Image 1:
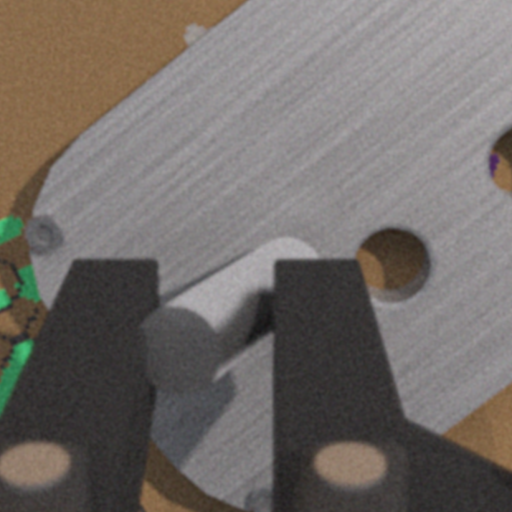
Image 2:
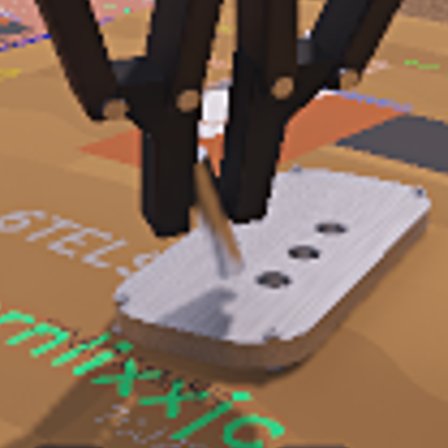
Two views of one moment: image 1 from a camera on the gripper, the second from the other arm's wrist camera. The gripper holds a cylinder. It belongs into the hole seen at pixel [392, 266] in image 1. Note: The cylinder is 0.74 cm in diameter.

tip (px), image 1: (288, 273)
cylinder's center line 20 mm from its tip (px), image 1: (220, 321)
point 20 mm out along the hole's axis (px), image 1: (411, 313)
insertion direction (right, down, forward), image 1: [0.00, -0.19, 0.98]
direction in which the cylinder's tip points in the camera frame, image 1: [0.30, -0.18, 0.94]
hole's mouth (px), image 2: (273, 279)
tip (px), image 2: (230, 269)
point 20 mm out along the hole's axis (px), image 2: (274, 199)
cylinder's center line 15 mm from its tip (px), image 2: (211, 214)
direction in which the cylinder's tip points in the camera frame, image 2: [0.27, 0.73, 0.62]
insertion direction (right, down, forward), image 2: [0.00, 0.84, 0.54]
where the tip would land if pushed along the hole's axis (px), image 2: (230, 287)
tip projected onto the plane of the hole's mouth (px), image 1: (287, 264)
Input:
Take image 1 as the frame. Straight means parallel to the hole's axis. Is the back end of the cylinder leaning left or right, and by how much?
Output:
Left, 18°
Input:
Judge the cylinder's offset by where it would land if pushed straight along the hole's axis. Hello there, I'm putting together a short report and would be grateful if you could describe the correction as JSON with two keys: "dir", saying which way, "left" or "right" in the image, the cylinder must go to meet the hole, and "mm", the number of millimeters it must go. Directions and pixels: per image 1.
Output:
{"dir": "right", "mm": 10.8}
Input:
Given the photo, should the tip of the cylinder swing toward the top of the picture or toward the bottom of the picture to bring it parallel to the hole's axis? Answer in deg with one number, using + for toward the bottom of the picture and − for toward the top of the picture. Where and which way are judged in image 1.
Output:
0
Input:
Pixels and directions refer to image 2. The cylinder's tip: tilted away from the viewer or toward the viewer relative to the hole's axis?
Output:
away
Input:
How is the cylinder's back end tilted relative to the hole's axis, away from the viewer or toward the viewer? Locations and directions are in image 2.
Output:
toward
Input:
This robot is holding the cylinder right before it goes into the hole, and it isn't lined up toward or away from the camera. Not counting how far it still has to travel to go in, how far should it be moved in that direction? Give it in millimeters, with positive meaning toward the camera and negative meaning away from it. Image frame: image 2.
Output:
-4.4 mm
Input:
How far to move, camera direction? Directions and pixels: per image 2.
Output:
4.4 mm away from the camera.
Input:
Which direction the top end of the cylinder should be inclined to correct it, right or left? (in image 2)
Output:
It should be inclined to the right.
